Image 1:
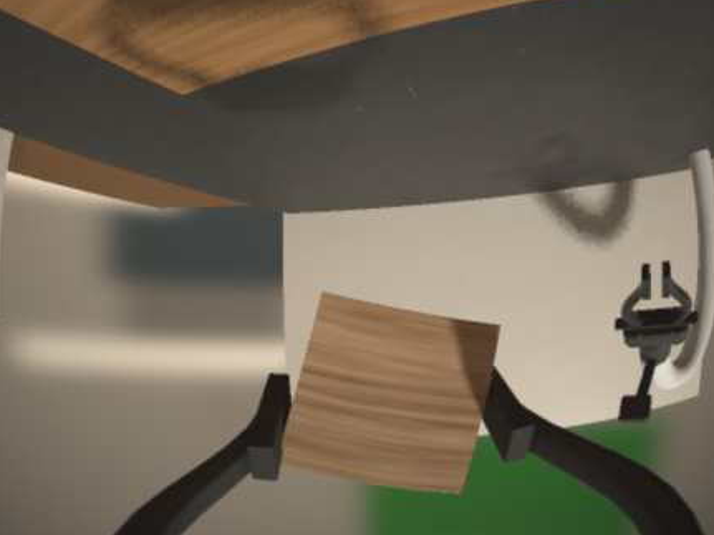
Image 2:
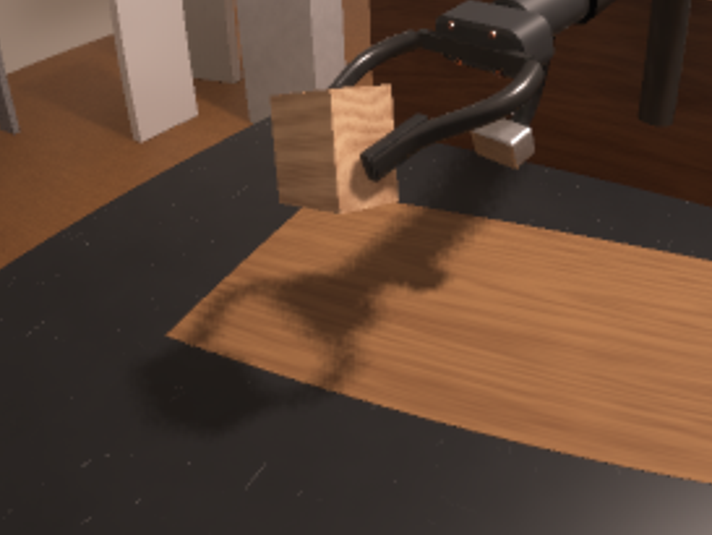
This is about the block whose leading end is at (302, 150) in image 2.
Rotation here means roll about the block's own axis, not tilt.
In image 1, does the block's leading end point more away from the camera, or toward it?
away

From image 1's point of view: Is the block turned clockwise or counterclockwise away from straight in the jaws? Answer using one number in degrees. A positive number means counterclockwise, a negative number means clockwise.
-15

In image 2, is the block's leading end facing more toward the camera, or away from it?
toward

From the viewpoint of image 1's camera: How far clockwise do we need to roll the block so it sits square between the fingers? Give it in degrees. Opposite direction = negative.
-15
